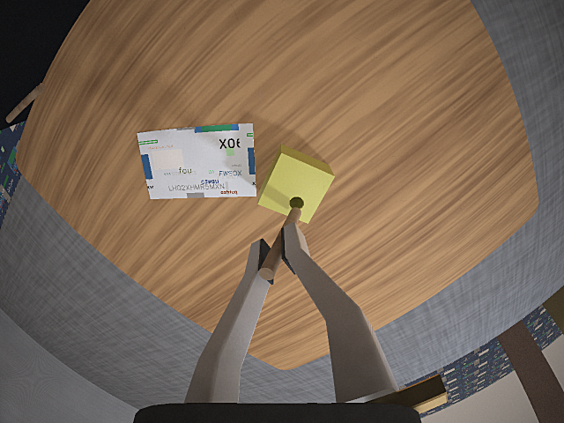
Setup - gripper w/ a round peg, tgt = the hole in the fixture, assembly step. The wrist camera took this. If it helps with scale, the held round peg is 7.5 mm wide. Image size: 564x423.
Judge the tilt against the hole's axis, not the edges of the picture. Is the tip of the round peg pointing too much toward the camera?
No

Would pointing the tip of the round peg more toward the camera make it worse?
No

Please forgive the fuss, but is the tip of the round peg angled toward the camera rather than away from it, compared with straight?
No

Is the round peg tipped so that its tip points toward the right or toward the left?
Its tip points toward the right.

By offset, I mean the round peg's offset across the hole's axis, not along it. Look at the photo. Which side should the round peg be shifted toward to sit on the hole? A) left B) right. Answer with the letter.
B

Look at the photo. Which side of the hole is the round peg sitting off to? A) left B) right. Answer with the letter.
A

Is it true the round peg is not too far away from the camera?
No
